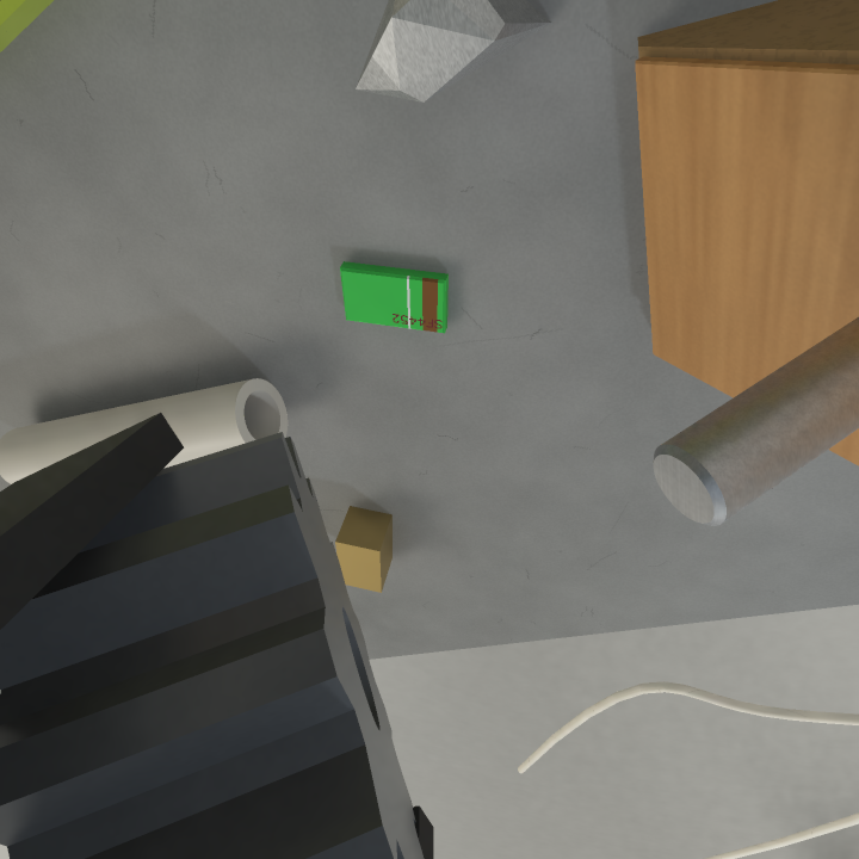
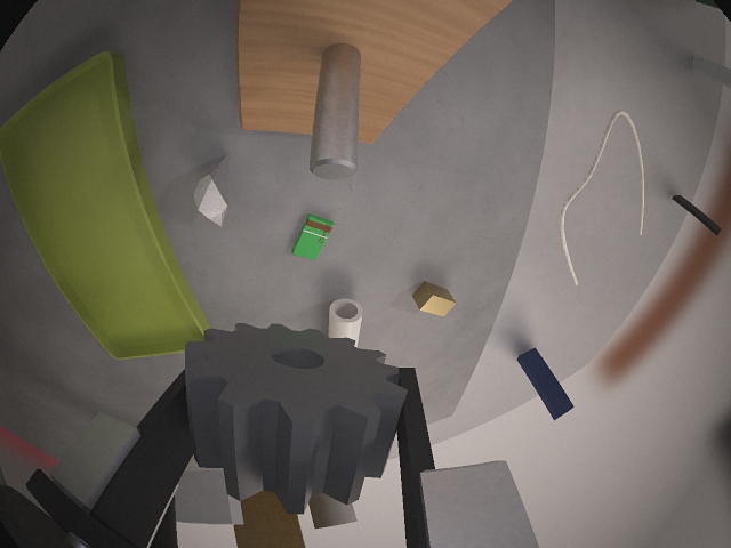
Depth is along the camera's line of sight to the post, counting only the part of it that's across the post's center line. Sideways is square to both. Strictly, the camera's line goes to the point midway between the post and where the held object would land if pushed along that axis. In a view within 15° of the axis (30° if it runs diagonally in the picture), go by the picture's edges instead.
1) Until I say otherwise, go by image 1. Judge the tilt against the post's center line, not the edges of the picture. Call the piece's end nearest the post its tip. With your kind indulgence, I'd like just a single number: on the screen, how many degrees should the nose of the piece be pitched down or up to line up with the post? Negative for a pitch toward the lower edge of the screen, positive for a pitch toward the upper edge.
+12°

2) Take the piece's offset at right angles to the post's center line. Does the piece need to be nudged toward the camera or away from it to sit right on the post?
Away from it

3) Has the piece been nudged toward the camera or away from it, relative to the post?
Toward it

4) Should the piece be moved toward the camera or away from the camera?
away from the camera

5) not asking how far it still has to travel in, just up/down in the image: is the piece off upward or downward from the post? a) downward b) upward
b

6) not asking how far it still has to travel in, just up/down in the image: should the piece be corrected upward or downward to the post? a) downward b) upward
a

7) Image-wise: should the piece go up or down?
Down
